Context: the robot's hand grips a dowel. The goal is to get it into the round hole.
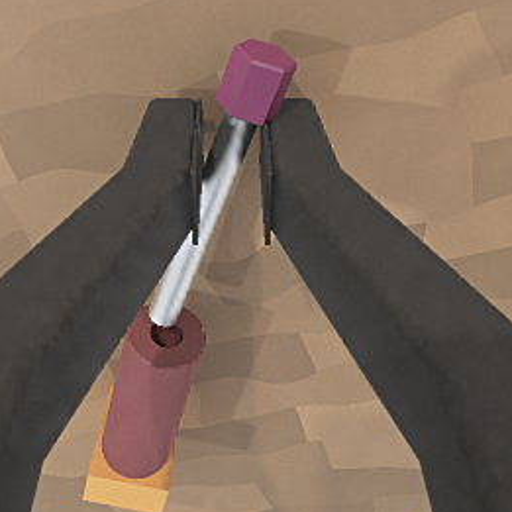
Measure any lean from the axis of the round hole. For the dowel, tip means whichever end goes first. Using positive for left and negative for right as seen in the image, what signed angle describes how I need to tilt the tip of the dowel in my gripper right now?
-5°
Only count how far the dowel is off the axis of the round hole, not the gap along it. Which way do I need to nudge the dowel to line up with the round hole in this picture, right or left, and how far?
Right, 2 mm
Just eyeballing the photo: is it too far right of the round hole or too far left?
It's too far left.
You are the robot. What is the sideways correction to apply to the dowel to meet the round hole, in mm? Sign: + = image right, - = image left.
+2 mm
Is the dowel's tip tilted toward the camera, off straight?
Yes.
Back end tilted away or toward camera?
away
